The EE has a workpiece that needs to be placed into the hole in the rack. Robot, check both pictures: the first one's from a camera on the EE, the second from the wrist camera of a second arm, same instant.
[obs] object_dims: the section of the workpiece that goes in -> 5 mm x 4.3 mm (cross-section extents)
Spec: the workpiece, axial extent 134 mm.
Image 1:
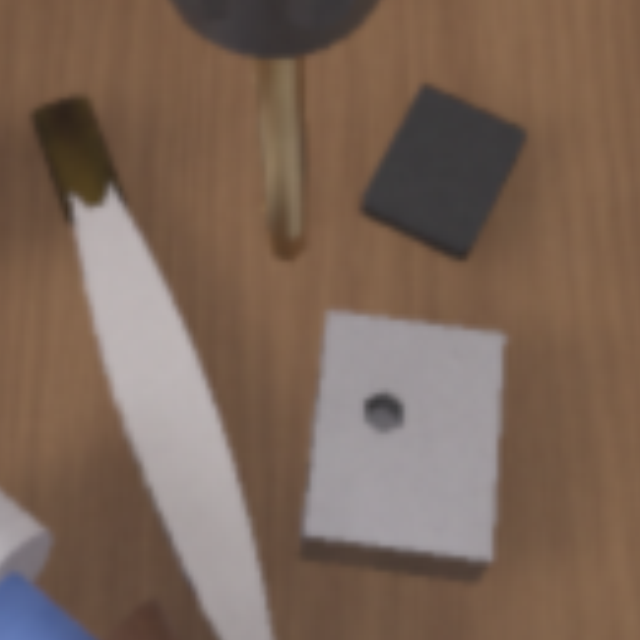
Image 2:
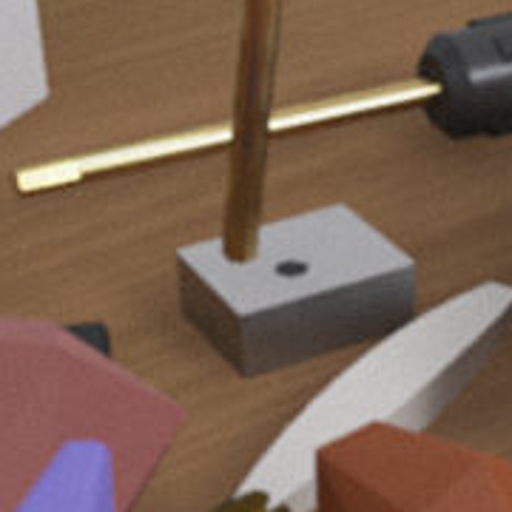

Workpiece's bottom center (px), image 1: (287, 244)
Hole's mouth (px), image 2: (291, 268)
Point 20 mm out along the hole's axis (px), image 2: (285, 146)
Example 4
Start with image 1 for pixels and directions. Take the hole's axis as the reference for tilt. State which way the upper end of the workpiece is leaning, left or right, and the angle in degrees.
Left, 3 degrees
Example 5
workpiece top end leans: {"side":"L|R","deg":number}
{"side":"L","deg":3}
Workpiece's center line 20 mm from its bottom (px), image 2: (251, 121)
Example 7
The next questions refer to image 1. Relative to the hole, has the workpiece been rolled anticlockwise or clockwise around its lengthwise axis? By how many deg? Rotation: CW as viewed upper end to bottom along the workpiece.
Can't tell exactly from this view: probably between 10 degrees anticlockwise and 39 degrees anticlockwise. A closer look or another angle would help.
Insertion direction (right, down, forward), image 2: [0.03, 0.85, 0.53]
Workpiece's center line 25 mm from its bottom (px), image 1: (284, 176)
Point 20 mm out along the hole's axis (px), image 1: (402, 354)
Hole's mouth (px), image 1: (384, 412)
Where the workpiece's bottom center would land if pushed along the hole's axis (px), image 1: (281, 286)
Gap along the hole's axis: 13.3 mm
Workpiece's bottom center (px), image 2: (238, 257)
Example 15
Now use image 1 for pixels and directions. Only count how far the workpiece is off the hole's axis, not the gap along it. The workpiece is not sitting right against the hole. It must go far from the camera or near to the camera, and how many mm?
Near to the camera, by 13.3 mm.
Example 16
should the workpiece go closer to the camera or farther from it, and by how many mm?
closer to the camera, 13.3 mm
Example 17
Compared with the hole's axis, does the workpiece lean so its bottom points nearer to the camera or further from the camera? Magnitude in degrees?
Further, 8 degrees
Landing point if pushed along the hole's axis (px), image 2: (244, 340)
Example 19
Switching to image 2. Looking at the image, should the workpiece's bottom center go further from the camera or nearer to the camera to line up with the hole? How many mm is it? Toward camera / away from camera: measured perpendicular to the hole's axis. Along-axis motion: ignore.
Further, 19.6 mm
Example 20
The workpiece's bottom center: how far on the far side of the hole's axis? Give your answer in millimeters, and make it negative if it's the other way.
-19.6
